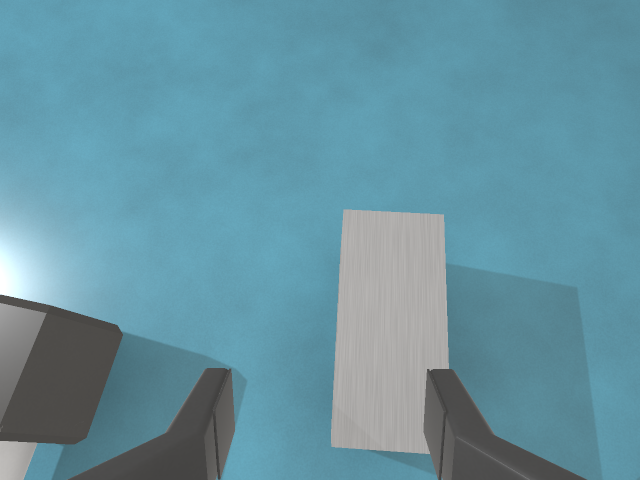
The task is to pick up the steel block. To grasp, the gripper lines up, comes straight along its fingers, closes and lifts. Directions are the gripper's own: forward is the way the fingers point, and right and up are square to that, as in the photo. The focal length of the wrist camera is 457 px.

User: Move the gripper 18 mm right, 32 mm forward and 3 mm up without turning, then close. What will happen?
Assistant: It's held firmly, and lifts cleanly.

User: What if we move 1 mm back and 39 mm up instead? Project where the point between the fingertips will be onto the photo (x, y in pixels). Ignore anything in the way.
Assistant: (328, 267)

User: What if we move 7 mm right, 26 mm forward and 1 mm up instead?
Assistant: (351, 350)

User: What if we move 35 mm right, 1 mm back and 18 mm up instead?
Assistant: (460, 342)
